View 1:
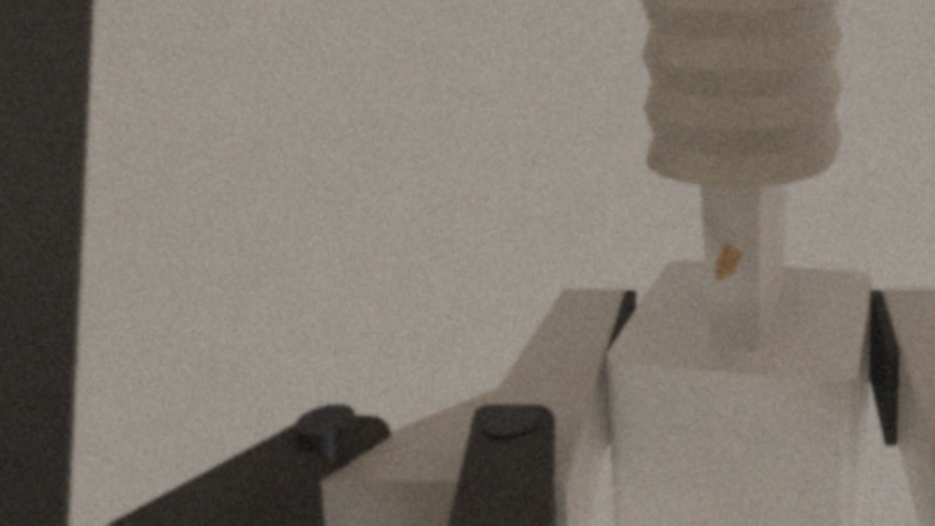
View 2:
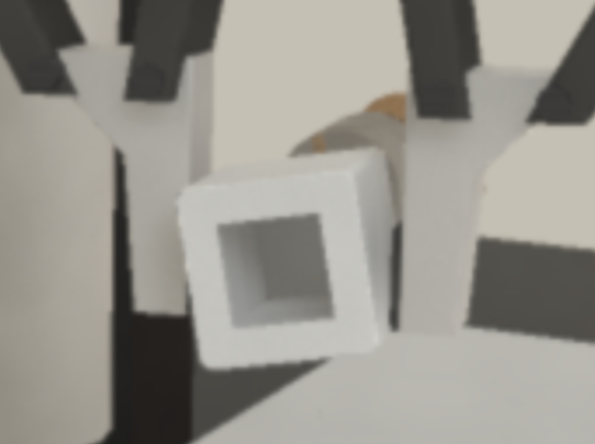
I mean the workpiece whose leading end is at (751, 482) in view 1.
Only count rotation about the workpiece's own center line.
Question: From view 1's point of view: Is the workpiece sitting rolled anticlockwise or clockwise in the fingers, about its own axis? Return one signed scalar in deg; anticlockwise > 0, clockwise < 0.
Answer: -10
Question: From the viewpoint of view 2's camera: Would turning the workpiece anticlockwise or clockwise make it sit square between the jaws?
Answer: Clockwise
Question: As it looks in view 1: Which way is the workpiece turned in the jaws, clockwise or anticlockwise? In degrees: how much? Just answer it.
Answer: 10° clockwise
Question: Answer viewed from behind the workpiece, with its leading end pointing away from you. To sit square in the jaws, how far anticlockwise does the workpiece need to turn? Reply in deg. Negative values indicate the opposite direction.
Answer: 10
